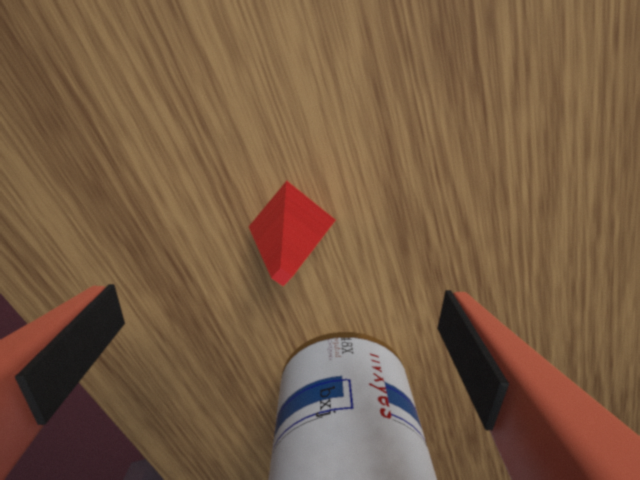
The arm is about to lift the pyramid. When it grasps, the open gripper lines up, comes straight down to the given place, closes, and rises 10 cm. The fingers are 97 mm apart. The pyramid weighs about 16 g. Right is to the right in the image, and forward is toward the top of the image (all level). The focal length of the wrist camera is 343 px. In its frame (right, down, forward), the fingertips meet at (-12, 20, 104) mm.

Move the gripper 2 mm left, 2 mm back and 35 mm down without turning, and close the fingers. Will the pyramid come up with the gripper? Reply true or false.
true

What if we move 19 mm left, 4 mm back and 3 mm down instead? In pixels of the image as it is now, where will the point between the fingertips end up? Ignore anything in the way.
(224, 312)

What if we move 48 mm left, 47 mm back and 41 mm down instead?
(192, 335)
